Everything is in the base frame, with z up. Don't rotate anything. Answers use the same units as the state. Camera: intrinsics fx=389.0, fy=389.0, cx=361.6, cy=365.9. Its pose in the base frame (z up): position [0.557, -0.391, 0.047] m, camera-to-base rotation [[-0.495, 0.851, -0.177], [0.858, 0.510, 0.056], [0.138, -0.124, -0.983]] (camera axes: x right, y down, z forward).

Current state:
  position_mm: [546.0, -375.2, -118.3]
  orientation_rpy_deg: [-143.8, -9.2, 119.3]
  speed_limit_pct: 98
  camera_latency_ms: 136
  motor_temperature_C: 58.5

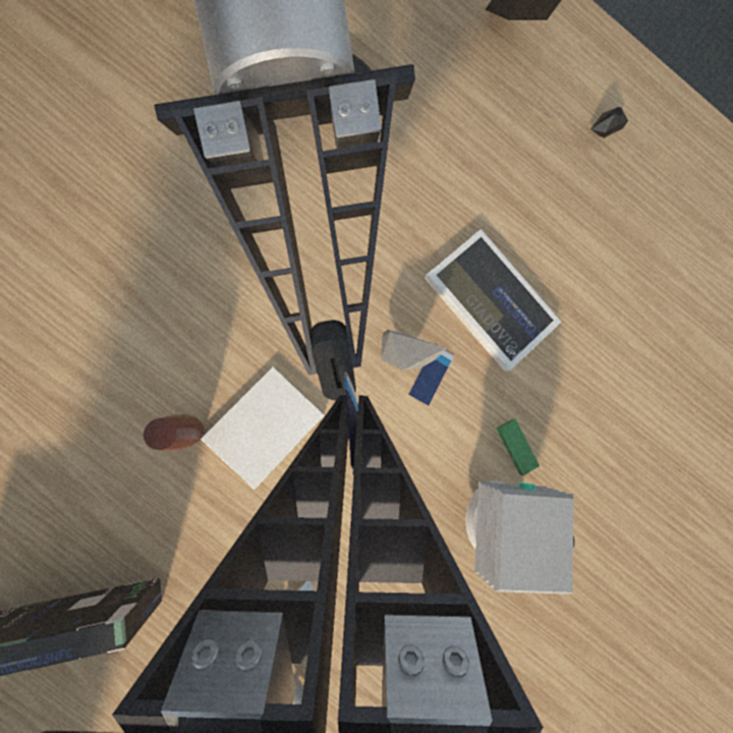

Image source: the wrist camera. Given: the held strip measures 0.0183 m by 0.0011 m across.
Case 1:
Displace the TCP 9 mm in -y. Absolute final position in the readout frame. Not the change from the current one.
[546.0, -384.2, -118.3]

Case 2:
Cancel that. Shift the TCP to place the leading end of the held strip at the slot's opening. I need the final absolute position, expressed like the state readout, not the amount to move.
[545.1, -383.2, -118.2]
